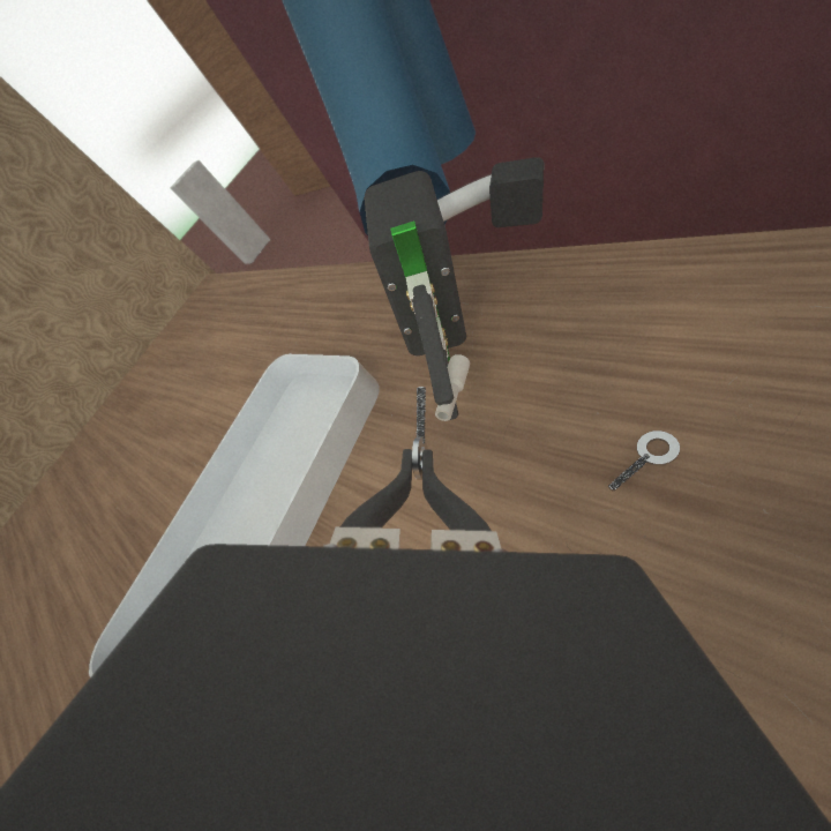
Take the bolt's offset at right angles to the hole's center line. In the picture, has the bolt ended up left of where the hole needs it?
Yes
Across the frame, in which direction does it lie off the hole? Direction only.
left
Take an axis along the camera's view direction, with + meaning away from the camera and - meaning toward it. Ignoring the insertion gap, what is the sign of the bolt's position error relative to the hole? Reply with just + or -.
-
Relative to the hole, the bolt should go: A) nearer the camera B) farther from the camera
B
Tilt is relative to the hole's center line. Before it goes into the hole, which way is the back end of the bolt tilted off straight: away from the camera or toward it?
The back end is tilted 21° away from the camera.
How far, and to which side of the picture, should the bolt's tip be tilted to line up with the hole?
18° to the right
